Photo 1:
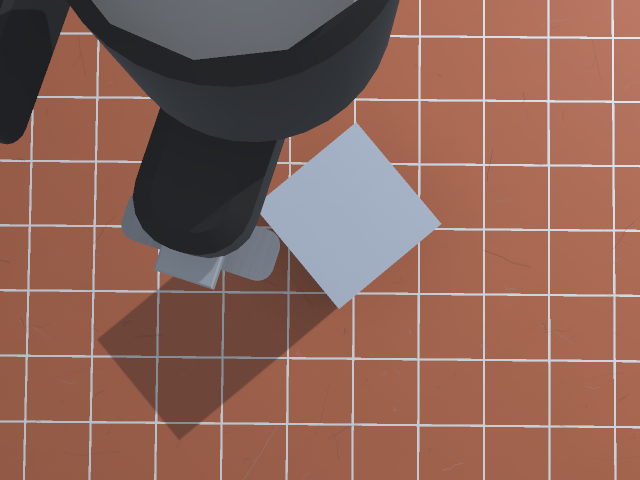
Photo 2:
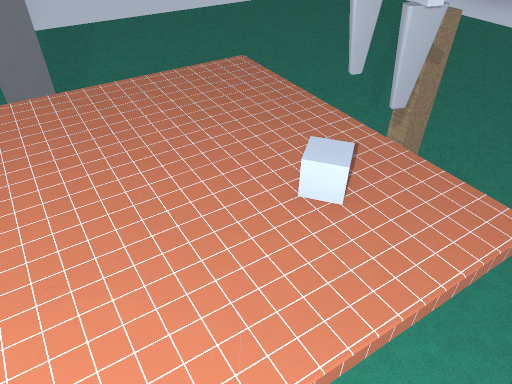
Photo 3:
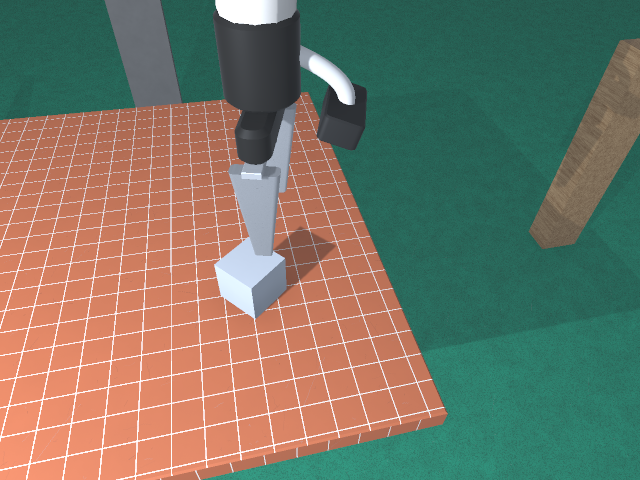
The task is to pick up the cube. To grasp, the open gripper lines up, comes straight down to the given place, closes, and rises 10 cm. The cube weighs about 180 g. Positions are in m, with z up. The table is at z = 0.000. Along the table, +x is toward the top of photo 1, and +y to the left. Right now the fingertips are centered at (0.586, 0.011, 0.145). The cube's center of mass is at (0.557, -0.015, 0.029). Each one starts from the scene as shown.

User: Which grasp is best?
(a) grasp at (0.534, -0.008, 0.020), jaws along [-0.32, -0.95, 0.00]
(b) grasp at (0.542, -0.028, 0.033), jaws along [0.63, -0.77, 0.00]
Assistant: (b)
